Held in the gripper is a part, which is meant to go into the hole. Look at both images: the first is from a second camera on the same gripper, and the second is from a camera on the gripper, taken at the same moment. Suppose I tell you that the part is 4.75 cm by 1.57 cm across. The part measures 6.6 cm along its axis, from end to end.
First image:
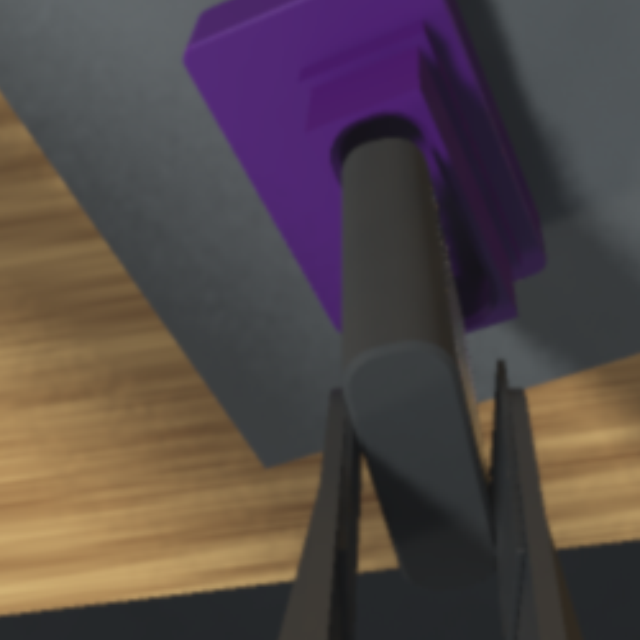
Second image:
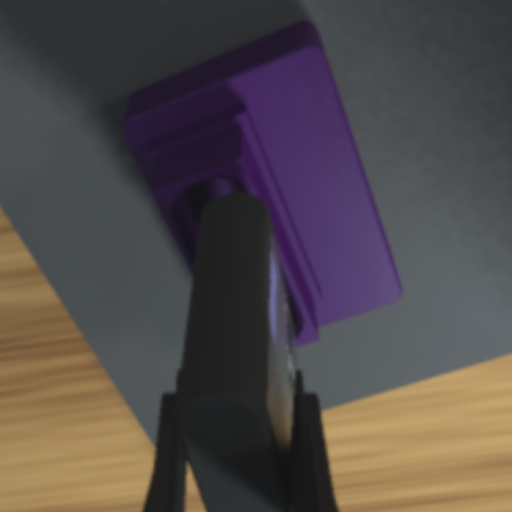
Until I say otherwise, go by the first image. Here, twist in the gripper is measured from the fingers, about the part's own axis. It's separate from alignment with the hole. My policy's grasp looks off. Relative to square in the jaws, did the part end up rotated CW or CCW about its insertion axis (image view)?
CCW
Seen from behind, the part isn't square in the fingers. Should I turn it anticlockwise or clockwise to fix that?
clockwise
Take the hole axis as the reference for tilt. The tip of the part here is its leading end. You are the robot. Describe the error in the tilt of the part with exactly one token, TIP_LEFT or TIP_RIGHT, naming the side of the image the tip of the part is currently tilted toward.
TIP_LEFT
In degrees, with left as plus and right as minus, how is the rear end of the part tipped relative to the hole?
-3°
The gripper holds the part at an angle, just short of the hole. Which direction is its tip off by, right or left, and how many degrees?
Left, 3 degrees
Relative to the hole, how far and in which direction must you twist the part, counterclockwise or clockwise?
Twist it 10° counterclockwise.
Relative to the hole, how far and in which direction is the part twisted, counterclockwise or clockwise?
It's twisted 10° clockwise.
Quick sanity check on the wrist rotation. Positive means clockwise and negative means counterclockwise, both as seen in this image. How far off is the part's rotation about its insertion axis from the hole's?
10°
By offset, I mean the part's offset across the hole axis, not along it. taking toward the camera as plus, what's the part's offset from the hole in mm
-1.1 mm
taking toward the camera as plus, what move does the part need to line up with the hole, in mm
+1.1 mm
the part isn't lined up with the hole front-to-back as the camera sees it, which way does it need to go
forward, toward the camera
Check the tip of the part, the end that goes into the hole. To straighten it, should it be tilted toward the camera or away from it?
Toward the camera
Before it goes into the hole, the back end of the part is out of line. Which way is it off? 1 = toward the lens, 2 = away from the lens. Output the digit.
1
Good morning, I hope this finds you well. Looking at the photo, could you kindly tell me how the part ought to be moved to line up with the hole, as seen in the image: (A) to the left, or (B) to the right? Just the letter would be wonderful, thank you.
B
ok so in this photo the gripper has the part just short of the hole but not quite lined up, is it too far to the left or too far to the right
too far to the left
